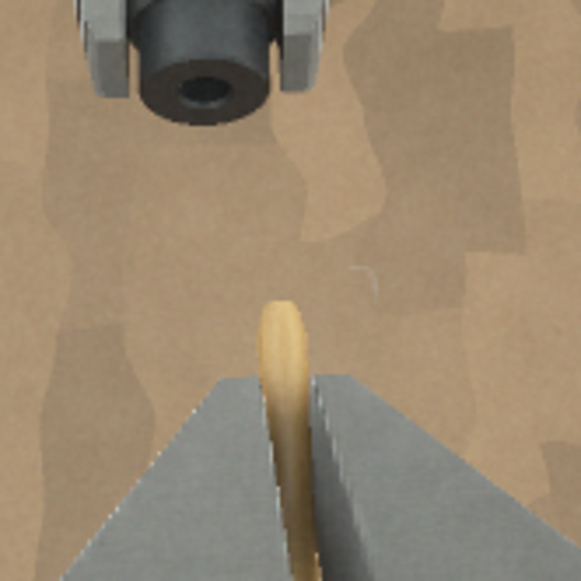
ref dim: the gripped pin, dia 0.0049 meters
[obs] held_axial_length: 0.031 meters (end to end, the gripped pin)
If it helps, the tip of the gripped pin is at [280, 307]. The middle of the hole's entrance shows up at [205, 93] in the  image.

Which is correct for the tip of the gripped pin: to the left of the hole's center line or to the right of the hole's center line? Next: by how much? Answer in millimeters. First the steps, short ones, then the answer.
Tip at [280, 307], hole at [205, 93]
Gap along the axis ≈ 24.8 mm
Pushed straight in, it lands at [269, 101]
Its miss has a component of 63.9 px to the right
Scale that way ≈ 9.27 px/mm
Offset = 63.9 / 9.27 = 6.9 mm
=> right, 6.9 mm
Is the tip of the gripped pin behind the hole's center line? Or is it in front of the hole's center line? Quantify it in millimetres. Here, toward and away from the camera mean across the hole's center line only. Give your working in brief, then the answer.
Tip at [280, 307], hole at [205, 93]
Gap along the axis ≈ 24.8 mm
Pushed straight in, it lands at [269, 101]
Its miss has a component of 10.5 px away from the viewer
Scale that way ≈ 4.96 px/mm
Offset = 10.5 / 4.96 = 2.1 mm
=> behind, 2.1 mm
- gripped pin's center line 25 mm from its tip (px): [291, 544]
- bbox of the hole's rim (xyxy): [180, 79, 229, 106]
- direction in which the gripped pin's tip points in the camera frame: [-0.03, -0.94, 0.35]
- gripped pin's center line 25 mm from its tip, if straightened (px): [291, 544]
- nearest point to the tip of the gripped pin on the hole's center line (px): [211, 301]
